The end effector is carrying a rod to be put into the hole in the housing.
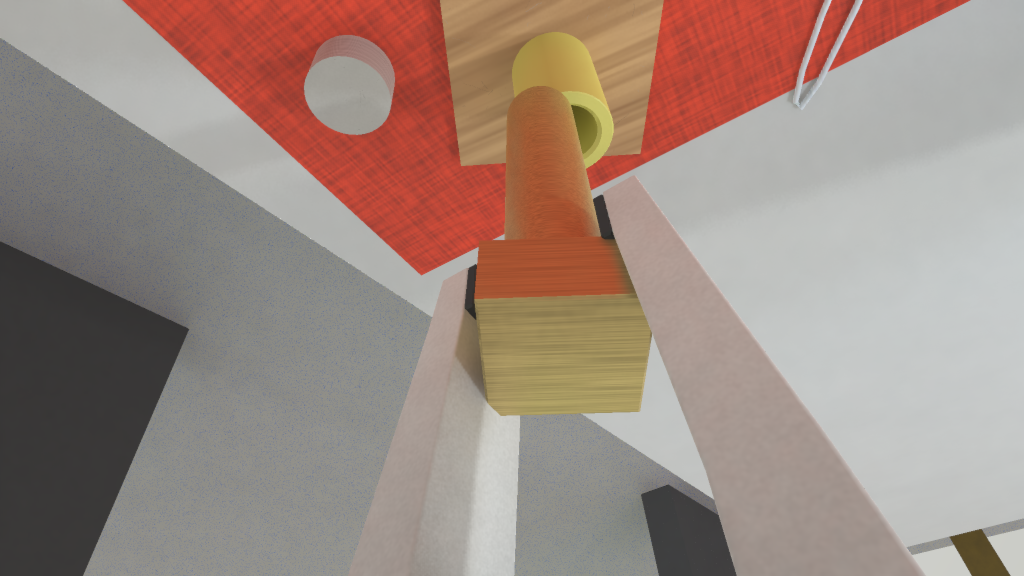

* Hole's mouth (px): [566, 135]
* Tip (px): [539, 119]
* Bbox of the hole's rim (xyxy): [536, 107, 598, 162]
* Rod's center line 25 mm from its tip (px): [543, 151]
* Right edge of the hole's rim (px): [597, 128]
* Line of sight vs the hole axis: 33 degrees
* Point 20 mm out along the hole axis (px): [574, 168]
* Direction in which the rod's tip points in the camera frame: [0.00, -0.62, 0.78]
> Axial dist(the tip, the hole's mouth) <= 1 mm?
No
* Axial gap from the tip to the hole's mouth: 8 mm
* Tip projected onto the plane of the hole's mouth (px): [537, 107]
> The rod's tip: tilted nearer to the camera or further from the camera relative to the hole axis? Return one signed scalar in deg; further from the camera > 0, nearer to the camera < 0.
9
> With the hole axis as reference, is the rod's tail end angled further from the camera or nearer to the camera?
Nearer
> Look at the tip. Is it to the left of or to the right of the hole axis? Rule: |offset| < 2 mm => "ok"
Left
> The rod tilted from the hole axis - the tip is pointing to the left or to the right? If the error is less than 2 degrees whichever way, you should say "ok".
ok
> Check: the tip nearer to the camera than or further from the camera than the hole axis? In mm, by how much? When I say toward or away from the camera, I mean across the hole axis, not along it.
Nearer, 14 mm
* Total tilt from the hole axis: 9 degrees
